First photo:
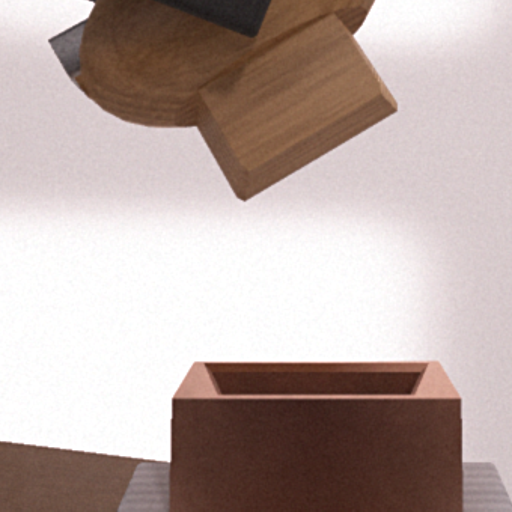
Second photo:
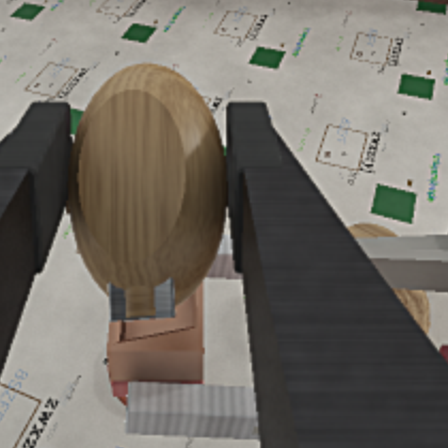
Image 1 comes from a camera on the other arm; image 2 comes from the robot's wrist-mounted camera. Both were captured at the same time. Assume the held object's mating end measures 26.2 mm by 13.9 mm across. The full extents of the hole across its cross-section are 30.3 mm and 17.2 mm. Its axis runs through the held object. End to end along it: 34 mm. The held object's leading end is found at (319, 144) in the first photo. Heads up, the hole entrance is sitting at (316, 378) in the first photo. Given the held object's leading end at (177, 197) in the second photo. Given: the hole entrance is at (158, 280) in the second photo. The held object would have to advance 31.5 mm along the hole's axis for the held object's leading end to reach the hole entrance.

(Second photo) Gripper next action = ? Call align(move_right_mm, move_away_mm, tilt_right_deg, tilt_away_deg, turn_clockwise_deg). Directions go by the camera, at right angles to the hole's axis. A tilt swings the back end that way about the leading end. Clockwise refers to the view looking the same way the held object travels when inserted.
align(-5.2, -0.1, 15, 31, 0)
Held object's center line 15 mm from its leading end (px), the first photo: (264, 54)
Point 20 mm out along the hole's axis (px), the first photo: (316, 228)
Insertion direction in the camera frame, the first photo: [0.00, 0.99, -0.10]
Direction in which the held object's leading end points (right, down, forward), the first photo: [0.51, 0.80, -0.31]
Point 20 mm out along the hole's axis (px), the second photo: (156, 230)
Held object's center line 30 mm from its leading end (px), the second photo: (137, 174)
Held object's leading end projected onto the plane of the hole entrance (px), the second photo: (179, 278)
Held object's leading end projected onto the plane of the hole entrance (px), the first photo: (319, 387)
